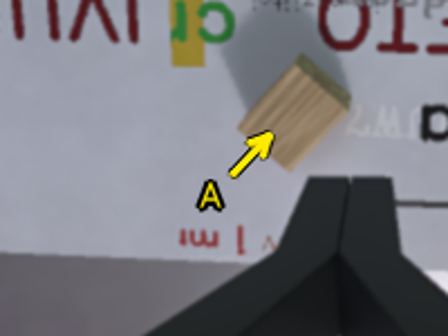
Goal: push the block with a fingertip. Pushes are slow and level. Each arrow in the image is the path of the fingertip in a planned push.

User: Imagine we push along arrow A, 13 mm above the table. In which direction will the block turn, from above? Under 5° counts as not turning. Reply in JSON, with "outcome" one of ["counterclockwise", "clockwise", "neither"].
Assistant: {"outcome": "neither"}
